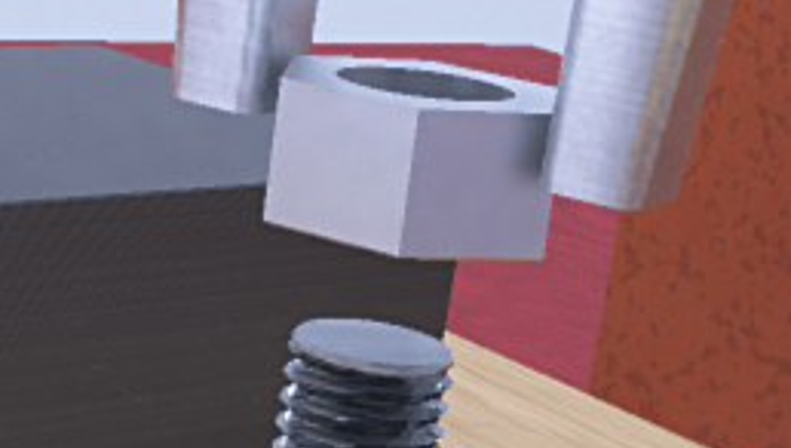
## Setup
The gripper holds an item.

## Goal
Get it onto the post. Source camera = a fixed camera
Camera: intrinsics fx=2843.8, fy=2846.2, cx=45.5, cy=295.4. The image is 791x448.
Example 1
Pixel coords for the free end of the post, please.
[374, 341]
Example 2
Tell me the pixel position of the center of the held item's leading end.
[405, 226]
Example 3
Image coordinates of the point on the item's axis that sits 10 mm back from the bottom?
[419, 121]
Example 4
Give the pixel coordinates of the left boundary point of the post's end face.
[298, 328]
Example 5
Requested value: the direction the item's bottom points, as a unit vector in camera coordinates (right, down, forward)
[-0.10, 0.97, 0.24]
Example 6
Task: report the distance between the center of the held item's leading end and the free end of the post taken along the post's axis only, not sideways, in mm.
11.1
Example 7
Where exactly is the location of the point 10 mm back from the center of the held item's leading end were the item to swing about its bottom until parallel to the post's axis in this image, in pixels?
[422, 122]
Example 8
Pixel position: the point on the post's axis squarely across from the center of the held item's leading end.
[392, 228]
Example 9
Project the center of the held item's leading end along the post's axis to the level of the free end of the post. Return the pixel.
[386, 338]
